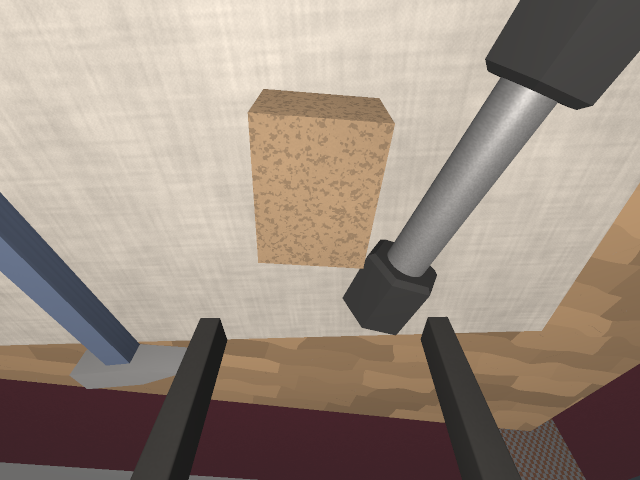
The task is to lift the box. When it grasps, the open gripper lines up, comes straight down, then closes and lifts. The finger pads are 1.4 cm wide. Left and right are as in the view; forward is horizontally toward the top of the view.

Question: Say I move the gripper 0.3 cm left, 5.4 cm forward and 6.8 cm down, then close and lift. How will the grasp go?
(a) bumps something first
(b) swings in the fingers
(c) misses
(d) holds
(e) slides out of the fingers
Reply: d

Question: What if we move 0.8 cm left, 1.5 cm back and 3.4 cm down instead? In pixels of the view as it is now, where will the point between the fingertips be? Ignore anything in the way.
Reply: (305, 289)

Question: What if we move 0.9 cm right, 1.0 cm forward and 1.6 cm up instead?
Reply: (352, 354)

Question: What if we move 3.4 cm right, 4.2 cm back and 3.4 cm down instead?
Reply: (386, 323)

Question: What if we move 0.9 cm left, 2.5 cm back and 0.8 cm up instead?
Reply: (301, 385)
